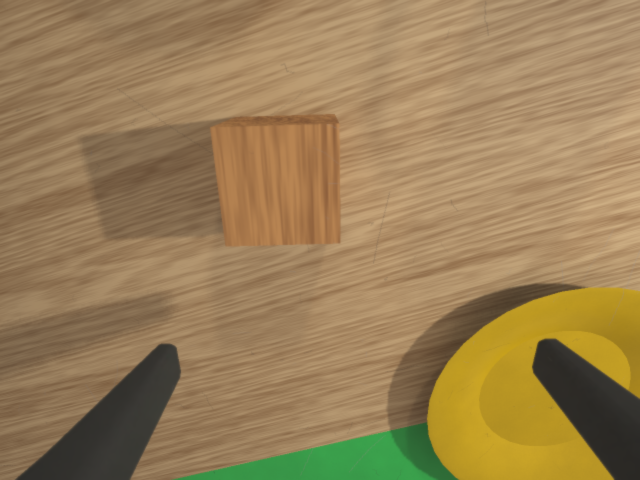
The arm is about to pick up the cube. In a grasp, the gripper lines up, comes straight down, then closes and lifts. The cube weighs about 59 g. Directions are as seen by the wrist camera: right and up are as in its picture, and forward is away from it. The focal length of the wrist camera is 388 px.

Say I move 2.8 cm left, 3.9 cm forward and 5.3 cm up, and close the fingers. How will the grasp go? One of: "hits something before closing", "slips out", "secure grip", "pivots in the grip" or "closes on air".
secure grip

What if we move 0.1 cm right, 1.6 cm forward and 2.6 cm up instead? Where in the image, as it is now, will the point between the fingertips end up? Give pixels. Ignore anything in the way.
(354, 266)

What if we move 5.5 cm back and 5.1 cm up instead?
(390, 126)

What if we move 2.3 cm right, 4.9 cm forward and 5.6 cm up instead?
(400, 189)

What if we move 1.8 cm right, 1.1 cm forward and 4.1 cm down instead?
(409, 475)
